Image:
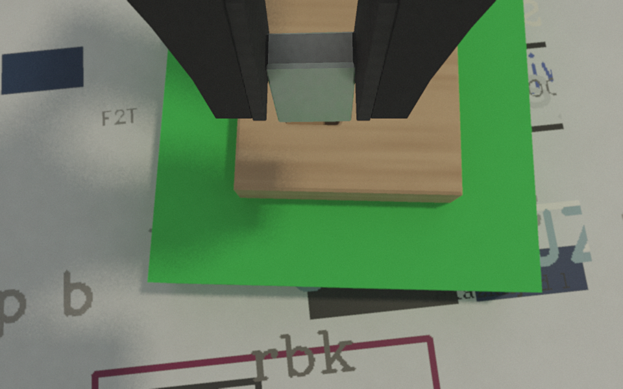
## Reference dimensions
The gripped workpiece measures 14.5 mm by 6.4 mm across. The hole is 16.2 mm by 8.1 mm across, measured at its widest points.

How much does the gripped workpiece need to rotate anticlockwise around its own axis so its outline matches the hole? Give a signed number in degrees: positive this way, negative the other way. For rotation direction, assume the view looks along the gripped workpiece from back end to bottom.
-1
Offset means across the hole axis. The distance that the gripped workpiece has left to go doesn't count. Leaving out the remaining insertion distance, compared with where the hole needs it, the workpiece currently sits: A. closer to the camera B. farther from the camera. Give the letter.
A
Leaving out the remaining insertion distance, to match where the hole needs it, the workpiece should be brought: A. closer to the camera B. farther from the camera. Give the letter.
B
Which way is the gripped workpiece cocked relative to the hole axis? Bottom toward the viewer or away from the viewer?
Toward
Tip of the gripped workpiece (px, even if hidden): [314, 108]
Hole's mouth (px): [312, 110]
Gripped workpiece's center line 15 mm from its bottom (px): [311, 70]
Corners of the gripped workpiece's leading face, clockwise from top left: [281, 96], [348, 95], [348, 119], [281, 120]
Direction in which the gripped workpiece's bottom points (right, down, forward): [0.04, 0.26, 0.96]
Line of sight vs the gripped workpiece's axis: 25 degrees
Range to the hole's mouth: 14.5 cm
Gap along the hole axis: 42.5 mm
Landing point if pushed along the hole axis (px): [314, 162]
